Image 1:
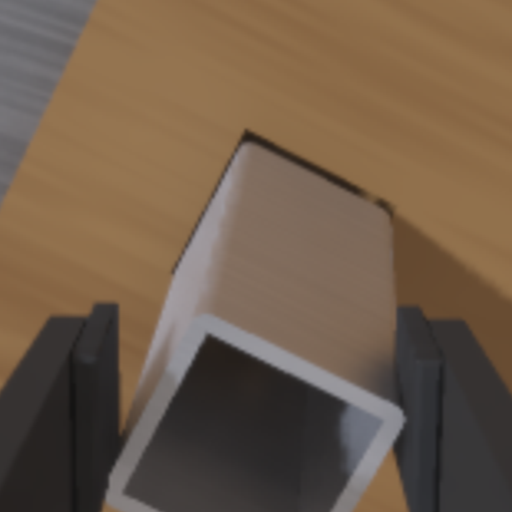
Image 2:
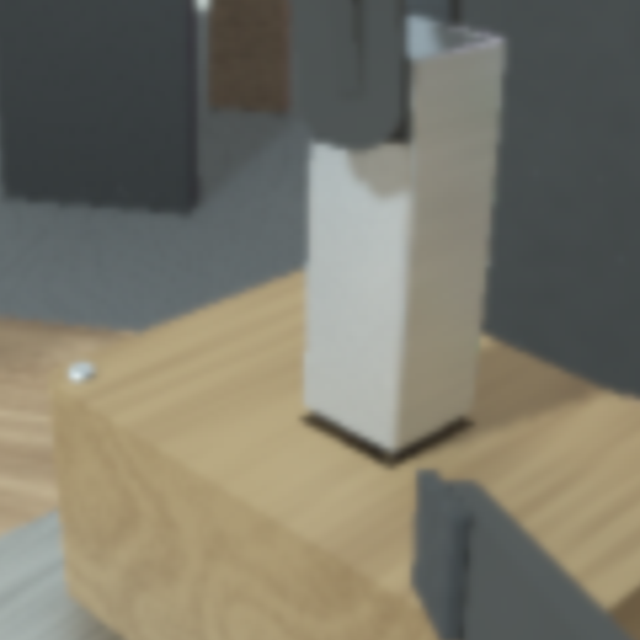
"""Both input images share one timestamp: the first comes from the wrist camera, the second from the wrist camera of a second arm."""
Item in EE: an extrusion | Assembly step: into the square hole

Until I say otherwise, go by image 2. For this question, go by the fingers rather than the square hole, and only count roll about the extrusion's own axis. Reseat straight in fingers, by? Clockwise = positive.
-26°

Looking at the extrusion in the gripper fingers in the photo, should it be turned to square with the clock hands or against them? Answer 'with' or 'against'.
against

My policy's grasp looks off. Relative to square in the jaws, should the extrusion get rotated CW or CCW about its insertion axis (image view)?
CCW
